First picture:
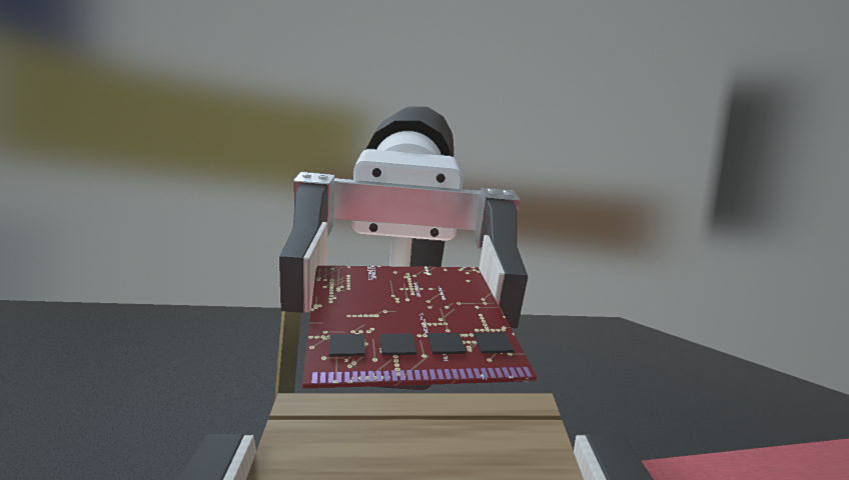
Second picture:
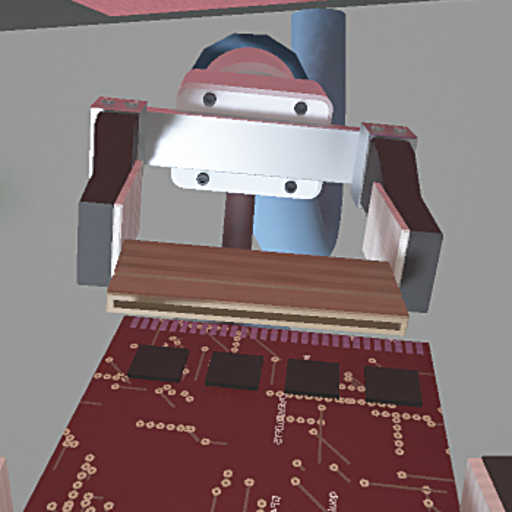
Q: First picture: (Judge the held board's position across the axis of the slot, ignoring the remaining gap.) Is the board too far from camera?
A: Yes

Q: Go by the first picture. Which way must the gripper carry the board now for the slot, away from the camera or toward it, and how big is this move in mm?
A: Toward the camera, 2 mm.

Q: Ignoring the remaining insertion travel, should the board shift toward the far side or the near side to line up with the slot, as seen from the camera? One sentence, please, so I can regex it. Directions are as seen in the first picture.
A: It should shift toward the near side.

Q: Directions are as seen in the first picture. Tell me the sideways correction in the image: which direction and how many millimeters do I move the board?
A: Left, 2 mm

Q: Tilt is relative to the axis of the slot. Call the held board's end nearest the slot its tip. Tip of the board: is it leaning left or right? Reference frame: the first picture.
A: Right.

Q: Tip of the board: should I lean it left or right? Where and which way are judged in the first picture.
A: Left.
